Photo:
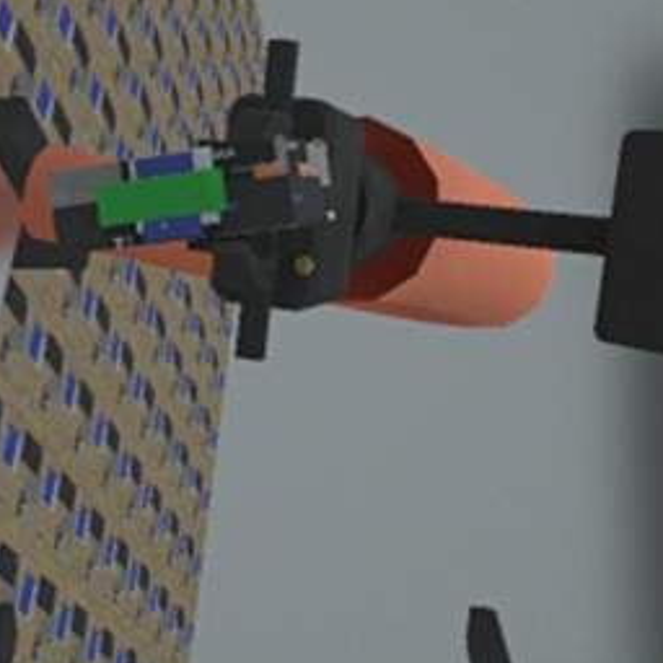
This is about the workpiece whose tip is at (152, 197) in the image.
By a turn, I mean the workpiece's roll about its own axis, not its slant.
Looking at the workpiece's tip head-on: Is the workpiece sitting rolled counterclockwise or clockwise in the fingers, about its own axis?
counterclockwise
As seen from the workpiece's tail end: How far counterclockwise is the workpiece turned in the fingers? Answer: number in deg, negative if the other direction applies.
-13
